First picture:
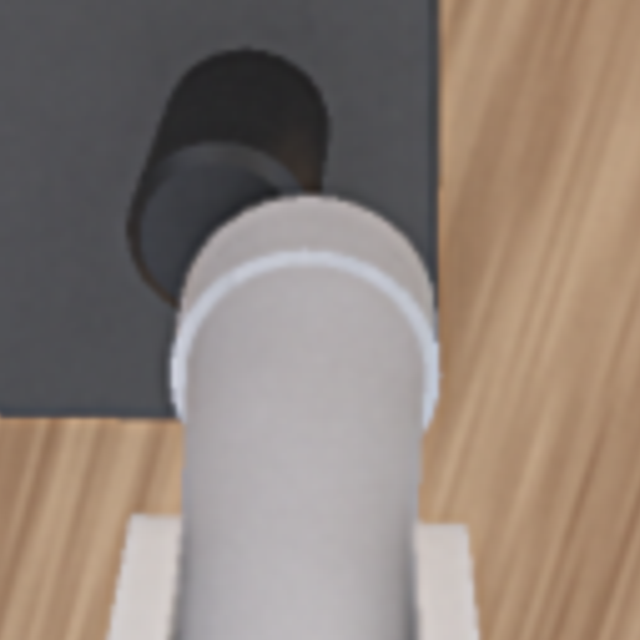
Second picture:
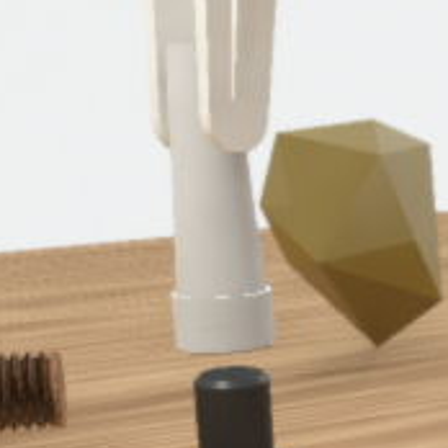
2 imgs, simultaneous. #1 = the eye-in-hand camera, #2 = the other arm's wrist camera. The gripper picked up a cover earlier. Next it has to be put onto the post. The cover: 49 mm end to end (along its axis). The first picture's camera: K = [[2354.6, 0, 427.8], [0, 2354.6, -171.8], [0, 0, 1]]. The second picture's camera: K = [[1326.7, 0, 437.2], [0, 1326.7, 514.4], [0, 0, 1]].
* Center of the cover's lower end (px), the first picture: [308, 314]
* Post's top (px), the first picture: [218, 238]
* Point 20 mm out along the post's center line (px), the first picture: [186, 366]
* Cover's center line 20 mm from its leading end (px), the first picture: [302, 458]
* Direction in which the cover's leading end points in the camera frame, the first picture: [-0.03, -0.22, 0.97]
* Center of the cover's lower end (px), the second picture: [226, 345]
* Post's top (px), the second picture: [231, 373]
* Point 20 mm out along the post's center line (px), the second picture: [222, 253]
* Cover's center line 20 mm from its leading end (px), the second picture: [215, 226]
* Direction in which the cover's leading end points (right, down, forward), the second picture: [0.04, 0.95, 0.31]
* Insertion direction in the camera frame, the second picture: [0.02, 0.94, 0.34]
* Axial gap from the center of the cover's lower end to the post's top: 3 mm
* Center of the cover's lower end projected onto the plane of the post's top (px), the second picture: [227, 363]
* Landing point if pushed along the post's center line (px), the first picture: [311, 294]

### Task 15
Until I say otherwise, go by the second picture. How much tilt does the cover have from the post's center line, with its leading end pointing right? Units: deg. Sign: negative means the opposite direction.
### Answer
+1

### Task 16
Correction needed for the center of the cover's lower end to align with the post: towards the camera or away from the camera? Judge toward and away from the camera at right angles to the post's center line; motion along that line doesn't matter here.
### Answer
Towards

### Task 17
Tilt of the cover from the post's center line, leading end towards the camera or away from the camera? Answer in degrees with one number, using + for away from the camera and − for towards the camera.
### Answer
-2

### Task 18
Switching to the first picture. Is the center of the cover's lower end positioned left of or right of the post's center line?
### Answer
Right
